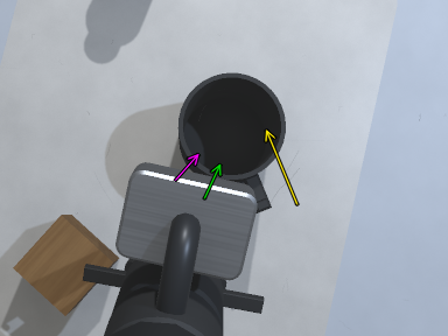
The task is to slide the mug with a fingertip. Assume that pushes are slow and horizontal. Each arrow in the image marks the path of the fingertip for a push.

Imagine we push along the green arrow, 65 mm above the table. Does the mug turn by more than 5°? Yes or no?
No
